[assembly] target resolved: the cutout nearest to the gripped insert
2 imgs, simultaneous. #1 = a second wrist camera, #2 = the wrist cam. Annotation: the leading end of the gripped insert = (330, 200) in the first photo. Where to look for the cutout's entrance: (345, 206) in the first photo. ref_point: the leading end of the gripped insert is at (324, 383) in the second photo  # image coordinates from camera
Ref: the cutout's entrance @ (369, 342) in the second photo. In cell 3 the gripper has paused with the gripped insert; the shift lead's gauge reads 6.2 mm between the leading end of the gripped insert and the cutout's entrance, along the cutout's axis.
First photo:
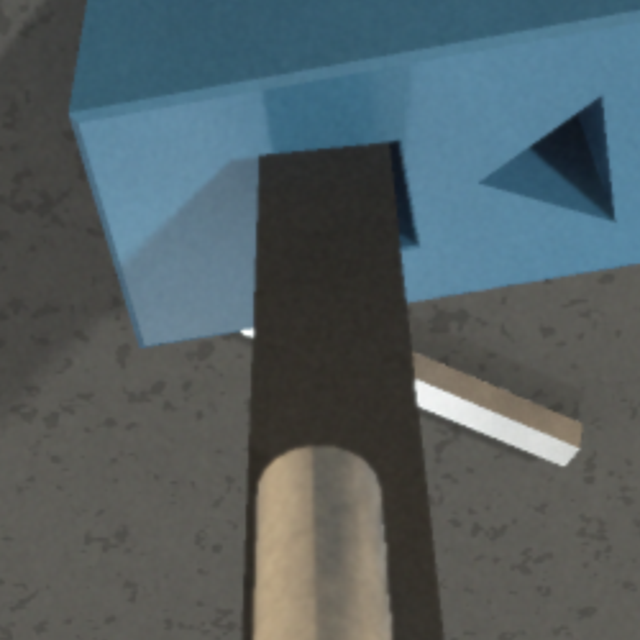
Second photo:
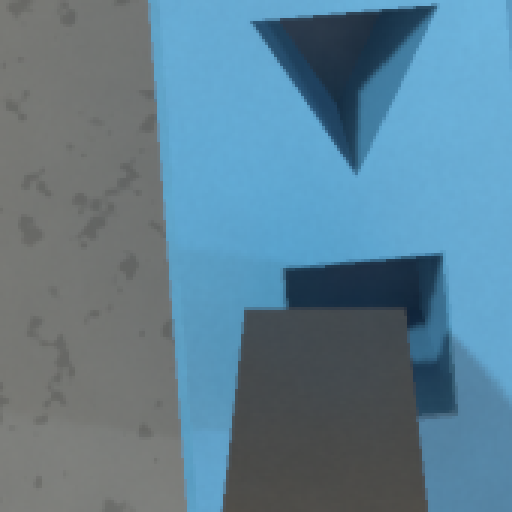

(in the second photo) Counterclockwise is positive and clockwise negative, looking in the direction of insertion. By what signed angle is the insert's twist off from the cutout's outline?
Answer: -4°
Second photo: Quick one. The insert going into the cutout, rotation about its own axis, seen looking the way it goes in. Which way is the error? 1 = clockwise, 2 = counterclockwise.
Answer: 1
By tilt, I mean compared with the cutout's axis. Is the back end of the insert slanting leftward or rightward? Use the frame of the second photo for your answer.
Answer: It slants leftward.
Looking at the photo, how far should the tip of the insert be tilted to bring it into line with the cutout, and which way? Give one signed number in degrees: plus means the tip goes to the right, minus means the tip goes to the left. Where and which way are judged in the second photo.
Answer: -4°
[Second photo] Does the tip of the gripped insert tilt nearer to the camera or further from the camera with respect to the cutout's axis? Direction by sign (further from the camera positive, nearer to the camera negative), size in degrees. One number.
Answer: -1
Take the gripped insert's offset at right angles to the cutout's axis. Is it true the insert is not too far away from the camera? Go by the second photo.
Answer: No
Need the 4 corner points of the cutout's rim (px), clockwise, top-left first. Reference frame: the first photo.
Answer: (271, 164), (398, 141), (417, 246), (294, 267)
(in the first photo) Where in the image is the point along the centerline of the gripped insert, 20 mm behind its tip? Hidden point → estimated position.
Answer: (333, 285)
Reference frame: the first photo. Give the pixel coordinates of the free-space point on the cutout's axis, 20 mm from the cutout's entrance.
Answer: (354, 296)
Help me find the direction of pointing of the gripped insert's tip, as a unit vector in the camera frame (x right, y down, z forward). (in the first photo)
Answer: [0.00, -0.47, 0.88]
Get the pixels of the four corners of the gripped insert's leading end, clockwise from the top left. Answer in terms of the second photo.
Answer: (254, 314), (394, 313), (394, 452), (254, 453)
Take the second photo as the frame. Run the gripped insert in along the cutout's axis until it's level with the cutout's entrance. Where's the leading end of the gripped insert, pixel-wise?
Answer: (321, 360)
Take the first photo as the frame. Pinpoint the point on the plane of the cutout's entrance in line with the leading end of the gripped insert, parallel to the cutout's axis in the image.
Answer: (328, 174)
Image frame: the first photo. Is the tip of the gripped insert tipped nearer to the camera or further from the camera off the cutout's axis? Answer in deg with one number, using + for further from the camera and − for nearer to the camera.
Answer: +4
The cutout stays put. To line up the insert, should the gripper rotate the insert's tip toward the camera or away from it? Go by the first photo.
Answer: Rotate the tip 4° toward the camera.
